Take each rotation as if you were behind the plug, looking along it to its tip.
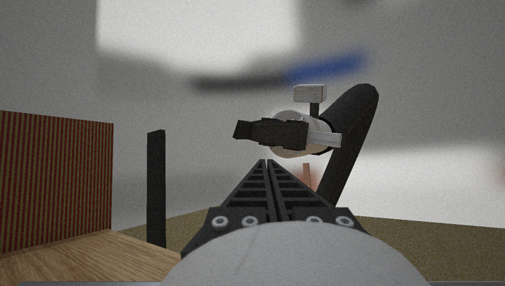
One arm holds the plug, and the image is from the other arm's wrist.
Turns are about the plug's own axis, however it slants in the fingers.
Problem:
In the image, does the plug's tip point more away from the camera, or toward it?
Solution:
Toward
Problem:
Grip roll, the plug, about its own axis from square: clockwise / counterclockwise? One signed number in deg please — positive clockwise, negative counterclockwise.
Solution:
-15
